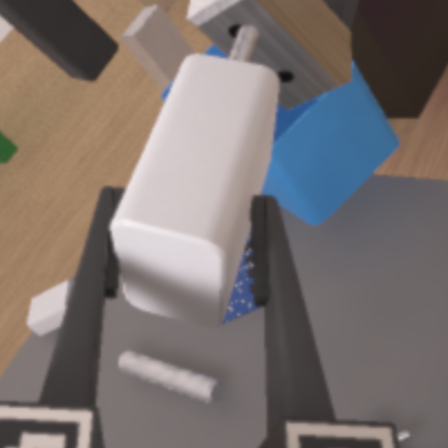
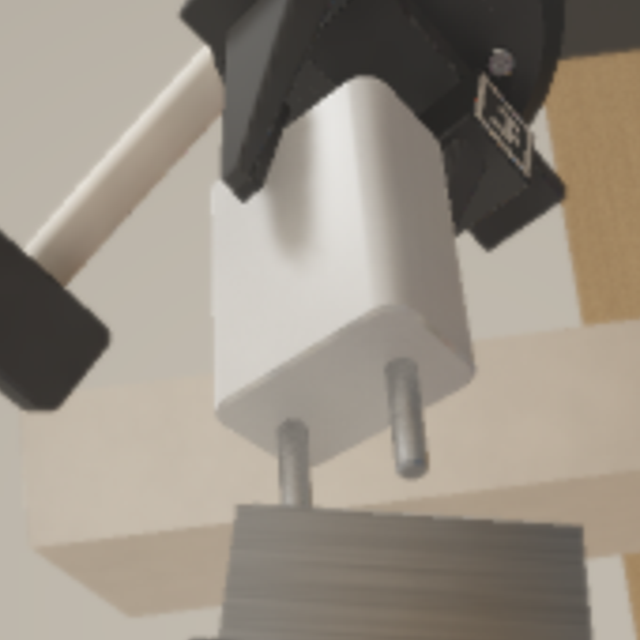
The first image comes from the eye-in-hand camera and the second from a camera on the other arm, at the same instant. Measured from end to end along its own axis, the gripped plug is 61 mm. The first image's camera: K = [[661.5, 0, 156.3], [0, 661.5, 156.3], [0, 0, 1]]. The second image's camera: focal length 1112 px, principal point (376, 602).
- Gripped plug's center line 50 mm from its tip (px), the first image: (186, 233)
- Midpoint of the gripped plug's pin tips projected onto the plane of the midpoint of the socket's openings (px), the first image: (249, 42)

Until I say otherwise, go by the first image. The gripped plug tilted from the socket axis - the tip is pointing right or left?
Right

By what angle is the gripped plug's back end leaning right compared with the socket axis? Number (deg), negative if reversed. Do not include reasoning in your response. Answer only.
-9

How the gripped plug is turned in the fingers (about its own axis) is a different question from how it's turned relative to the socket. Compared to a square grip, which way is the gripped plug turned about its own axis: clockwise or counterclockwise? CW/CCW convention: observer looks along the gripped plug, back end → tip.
Counterclockwise
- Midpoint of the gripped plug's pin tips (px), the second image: (353, 502)
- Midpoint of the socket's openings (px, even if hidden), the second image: (390, 545)
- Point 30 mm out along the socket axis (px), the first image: (253, 149)

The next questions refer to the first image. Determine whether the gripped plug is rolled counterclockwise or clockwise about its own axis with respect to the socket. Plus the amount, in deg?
Clockwise, 41°

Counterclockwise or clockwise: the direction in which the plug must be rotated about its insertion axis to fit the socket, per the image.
counterclockwise
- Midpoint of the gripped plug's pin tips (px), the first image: (247, 62)
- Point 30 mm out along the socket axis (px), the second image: (396, 376)
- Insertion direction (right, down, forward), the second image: [-0.03, 0.82, -0.57]
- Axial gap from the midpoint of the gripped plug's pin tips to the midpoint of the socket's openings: 7 mm

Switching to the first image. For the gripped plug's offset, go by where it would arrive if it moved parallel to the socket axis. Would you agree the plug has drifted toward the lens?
Yes

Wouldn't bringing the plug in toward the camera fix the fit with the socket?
No

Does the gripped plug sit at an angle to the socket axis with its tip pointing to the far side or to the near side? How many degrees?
Far side, 1°
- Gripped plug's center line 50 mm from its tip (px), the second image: (329, 222)
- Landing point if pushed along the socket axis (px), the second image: (351, 543)
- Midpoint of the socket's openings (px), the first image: (261, 54)

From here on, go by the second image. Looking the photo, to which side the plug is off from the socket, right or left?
Left

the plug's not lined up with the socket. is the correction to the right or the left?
to the right
